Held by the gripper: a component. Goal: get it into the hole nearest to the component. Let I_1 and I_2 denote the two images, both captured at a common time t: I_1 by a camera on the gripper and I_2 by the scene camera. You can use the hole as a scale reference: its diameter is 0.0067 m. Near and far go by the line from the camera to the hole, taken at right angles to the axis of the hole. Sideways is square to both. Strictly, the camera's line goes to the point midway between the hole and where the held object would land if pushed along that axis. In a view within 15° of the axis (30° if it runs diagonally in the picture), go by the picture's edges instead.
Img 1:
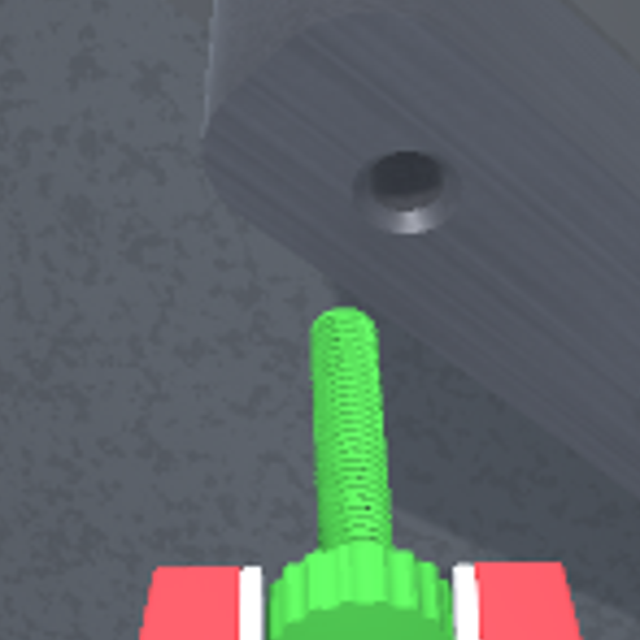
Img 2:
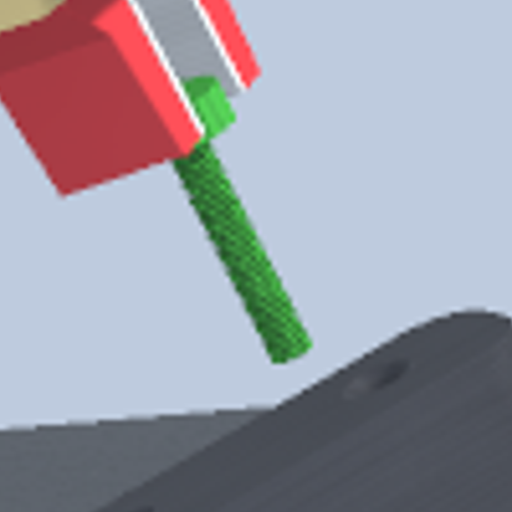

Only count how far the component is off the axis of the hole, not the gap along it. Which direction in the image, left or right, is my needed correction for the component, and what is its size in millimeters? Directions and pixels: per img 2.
Right, 8.2 mm
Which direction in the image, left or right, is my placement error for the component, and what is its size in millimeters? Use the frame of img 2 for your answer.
Left, 8.2 mm
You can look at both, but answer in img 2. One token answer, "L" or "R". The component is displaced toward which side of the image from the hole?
L
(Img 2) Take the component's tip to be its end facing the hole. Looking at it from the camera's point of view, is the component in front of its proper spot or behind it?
behind
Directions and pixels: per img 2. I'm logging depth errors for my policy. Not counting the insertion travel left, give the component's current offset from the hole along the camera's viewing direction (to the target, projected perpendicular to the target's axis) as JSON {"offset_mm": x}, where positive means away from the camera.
{"offset_mm": 10.7}
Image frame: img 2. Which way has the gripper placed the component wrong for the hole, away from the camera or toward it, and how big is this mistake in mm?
Away from the camera, 10.7 mm.
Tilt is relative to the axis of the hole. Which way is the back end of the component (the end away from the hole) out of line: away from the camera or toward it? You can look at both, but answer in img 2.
Toward it
